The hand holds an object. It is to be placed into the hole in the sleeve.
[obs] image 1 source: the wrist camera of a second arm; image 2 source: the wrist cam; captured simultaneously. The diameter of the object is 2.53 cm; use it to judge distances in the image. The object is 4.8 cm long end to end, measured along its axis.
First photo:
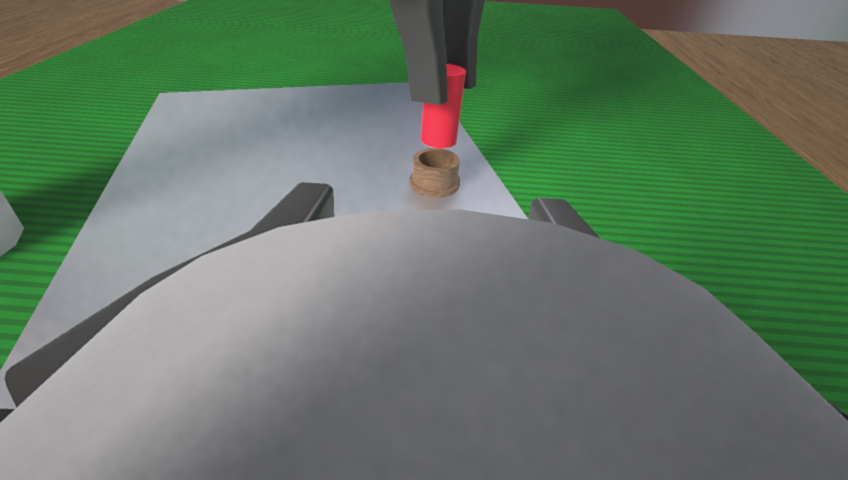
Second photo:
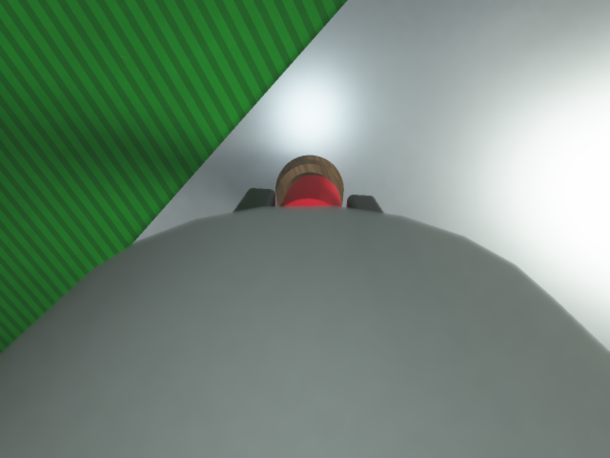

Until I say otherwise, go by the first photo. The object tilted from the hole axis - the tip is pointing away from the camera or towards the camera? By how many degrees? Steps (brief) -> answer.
If it were straight, the object would be seen about 64° from end-on
It's seen about 65° from end-on
Its back end leans 65 - 64 = 1° away from the camera, so its tip points towards the camera
Answer: Towards, 1 degree
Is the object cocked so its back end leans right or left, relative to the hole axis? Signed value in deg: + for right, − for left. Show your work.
Tip at (438, 140)
20 mm back along its center line: (441, 112)
If it were straight, that would be at (440, 112)
The difference has a component of 0.9 px right
At about 1.48 px/mm, that's 0.9 / 1.48 = 0.6 mm
Its back end leans asin(0.6 / 20) = 2° that way, so its tip points left
Answer: 2
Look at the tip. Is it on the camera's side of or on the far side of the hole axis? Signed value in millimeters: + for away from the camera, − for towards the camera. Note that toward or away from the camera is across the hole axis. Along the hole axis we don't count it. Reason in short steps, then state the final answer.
The first photo: tip at (438, 140), hole at (436, 158)
The second photo: tip at (312, 202), hole at (309, 197)
Let g be the gap along the axis, d the offset away from the first photo's camera, and s the offset to the right in the first photo
s ≈ 0.7 mm
In the first photo it looks 13.0 mm out along the axis: 0.88 g + 0.48 d = 13.0
In the second photo it looks 1.4 mm across the axis (right is positive): -0.88 d - 0.47 s = 1.4
Solving: g = 15.8 mm, d = -2.0 mm
Answer: -2.0
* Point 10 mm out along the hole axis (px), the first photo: (437, 146)
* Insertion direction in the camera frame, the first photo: [-0.04, 0.78, 0.63]
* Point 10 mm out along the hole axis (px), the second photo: (309, 202)
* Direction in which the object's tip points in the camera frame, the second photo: [0.05, -0.31, 0.95]
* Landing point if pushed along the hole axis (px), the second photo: (312, 194)
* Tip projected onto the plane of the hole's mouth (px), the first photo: (437, 160)
